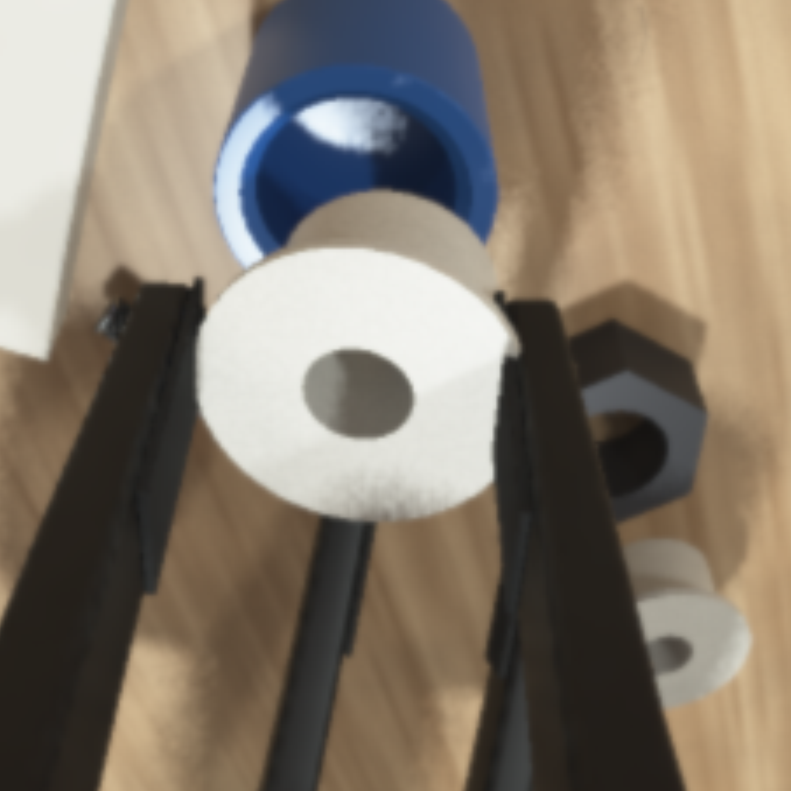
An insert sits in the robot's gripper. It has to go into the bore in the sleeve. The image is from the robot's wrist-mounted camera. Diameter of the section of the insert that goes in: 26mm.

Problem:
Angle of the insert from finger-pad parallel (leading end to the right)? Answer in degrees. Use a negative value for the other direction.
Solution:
+8
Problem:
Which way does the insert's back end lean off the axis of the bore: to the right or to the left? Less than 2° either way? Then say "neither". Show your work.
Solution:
Leading end at [387, 289]
20 mm back along its center line: [359, 387]
If it were straight, that would be at [385, 388]
The difference has a component of 25.9 px to the left
At about 9.64 px/mm, that's 25.9 / 9.64 = 2.7 mm
Its back end leans asin(2.7 / 20) = 8° that way, so its leading end points to the right
So: Left
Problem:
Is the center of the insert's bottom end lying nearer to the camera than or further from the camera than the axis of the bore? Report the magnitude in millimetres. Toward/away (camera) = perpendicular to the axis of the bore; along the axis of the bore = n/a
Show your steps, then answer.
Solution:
Leading end at [387, 289], bore at [355, 198]
Gap along the axis ≈ 22.4 mm
Pushed straight in, it lands at [389, 201]
Its miss has a component of 1.4 px further from the camera
Scale that way ≈ 6.65 px/mm
Offset = 1.4 / 6.65 = 0.2 mm
So: 0.2 mm further
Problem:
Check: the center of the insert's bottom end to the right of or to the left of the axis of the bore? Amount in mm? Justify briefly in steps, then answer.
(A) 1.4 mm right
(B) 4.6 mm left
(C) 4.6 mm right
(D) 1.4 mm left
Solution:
Leading end at [387, 289], bore at [355, 198]
Gap along the axis ≈ 22.4 mm
Pushed straight in, it lands at [389, 201]
Its miss has a component of 34.7 px to the right
Scale that way ≈ 7.51 px/mm
Offset = 34.7 / 7.51 = 4.6 mm
So: C
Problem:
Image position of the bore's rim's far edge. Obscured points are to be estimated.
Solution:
[351, 285]
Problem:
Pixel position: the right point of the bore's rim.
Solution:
[456, 203]
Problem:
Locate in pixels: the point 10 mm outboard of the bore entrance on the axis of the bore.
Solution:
[352, 234]
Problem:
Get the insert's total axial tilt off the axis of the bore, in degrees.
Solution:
8
